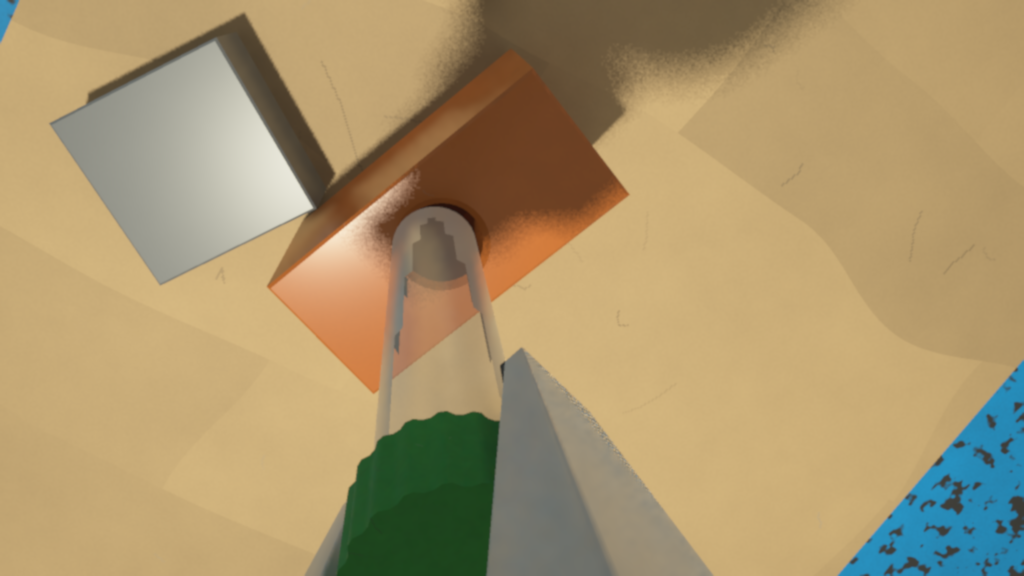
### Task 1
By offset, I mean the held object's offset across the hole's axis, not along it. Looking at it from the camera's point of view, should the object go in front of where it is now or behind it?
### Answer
behind
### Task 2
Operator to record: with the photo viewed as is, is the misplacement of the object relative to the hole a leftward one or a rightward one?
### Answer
Leftward
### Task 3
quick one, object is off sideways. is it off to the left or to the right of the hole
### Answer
to the left
